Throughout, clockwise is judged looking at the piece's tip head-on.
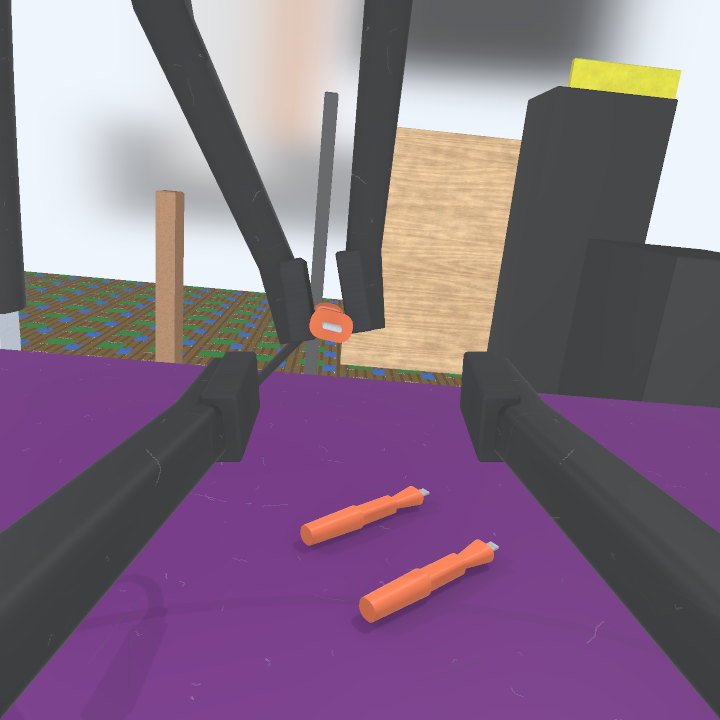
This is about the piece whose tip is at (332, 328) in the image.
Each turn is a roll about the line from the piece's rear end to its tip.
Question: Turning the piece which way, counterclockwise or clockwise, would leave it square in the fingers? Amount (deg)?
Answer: 23° counterclockwise
